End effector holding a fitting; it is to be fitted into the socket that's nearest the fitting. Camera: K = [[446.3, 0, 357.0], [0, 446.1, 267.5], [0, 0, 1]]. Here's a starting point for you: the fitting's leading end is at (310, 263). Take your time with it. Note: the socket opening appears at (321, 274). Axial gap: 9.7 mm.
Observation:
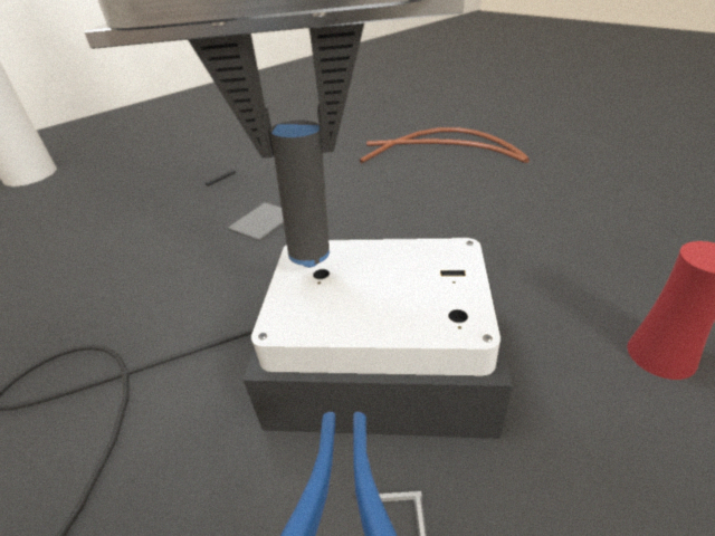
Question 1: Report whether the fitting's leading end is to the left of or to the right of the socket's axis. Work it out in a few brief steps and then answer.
Tip at (310, 263), socket at (321, 274)
Gap along the axis ≈ 9.7 mm
Pushed straight in, it lands at (312, 277)
Its miss has a component of 9.0 px left
Scale that way ≈ 1.89 px/mm
Offset = 9.0 / 1.89 = 4.8 mm
Answer: Left

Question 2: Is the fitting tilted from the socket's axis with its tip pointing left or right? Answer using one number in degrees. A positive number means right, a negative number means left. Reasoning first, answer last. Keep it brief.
Tip at (310, 263)
50 mm back along its center line: (300, 172)
If it were straight, that would be at (293, 175)
The difference has a component of 7.0 px right
At about 2.24 px/mm, that's 7.0 / 2.24 = 3.1 mm
Its rear end leans asin(3.1 / 50) = 4° that way, so its tip points left
Answer: -4

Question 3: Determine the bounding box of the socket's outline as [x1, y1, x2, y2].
[312, 268, 330, 279]

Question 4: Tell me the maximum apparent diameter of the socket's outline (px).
17

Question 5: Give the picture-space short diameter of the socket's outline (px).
11

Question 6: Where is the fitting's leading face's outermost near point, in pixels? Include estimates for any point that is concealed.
(310, 267)

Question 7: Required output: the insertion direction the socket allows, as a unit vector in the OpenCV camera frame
[0.08, 0.78, 0.62]

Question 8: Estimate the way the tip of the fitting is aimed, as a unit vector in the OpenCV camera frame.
[0.02, 0.81, 0.59]
